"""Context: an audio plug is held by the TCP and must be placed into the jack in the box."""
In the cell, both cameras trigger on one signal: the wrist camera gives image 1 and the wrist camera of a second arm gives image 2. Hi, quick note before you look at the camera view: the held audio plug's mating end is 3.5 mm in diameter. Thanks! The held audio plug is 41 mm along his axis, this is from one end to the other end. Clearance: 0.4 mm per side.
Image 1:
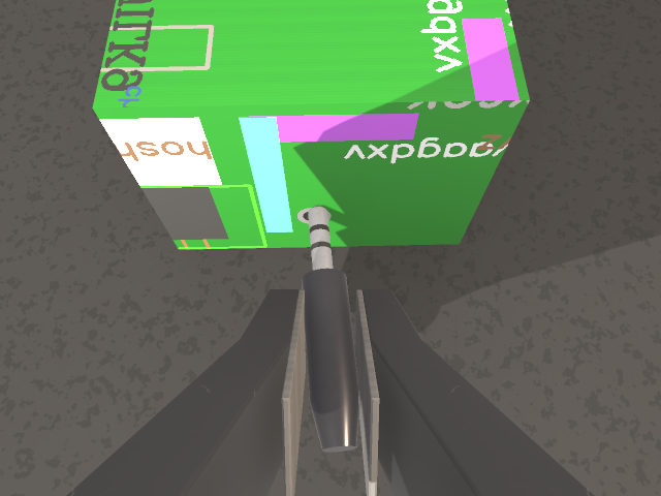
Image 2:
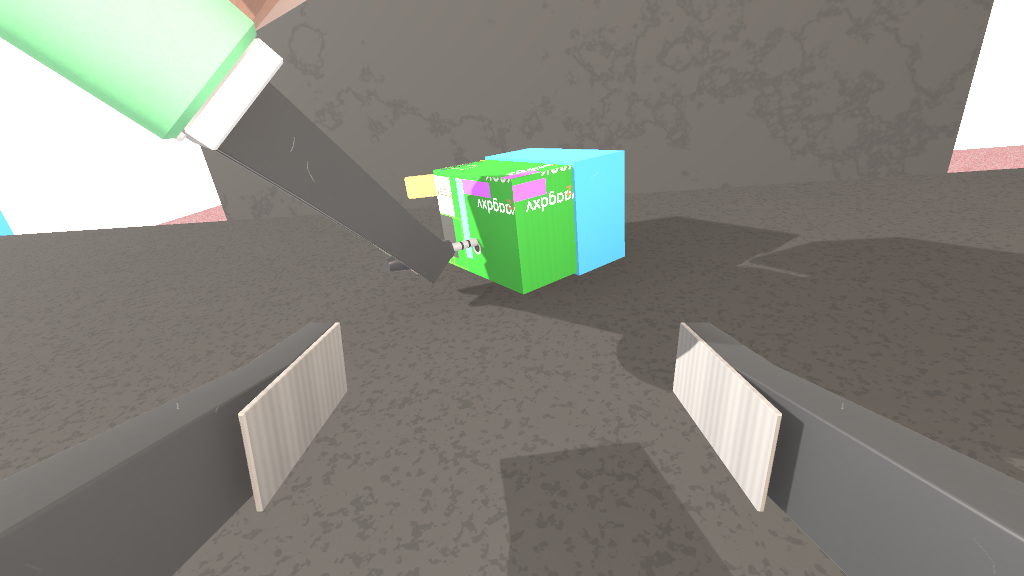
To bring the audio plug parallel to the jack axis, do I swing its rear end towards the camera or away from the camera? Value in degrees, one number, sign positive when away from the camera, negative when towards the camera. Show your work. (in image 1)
Tip at (317,209)
30 mm back along its center line: (332,371)
If it were straight, that would be at (319,375)
The difference has a component of 2.6 px towards the camera
At about 1.4 px/mm, that's 2.6 / 1.4 = 1.9 mm
Its rear end leans asin(1.9 / 30) = 4° that way, so its tip points away from the camera
So: 4
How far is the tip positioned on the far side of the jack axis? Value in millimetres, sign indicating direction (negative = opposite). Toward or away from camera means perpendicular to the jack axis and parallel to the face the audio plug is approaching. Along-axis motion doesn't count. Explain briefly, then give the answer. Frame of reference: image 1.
Image 1: tip at (317,209), jack at (314,216)
Image 2: tip at (476,241), jack at (476,247)
Let g be the gap along the axis, d the offset away from image 1's camera, and s the offset to the right in image 1
s ≈ 0.6 mm
In image 1 it looks -1.1 mm out along the axis: 0.87 g + 0.48 d = -1.1
In image 2 it looks -2.4 mm across the axis (down is positive): 0.93 d + 0.36 s = -2.4
Solving: g = 0.3 mm, d = -2.8 mm
So: -2.8
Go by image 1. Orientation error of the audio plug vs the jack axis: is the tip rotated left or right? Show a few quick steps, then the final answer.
Tip at (317,209)
30 mm back along its center line: (332,371)
If it were straight, that would be at (319,375)
The difference has a component of 12.9 px right
At about 6.38 px/mm, that's 12.9 / 6.38 = 2.0 mm
Its rear end leans asin(2.0 / 30) = 4° that way, so its tip points left
So: Left
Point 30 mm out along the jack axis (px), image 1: (315,377)
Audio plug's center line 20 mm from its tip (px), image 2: (436,252)
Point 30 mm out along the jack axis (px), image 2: (413,267)
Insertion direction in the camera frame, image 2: [0.79, -0.31, 0.52]
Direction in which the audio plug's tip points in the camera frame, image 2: [0.76, -0.27, 0.60]
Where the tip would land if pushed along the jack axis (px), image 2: (476,241)
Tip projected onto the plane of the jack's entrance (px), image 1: (317,208)
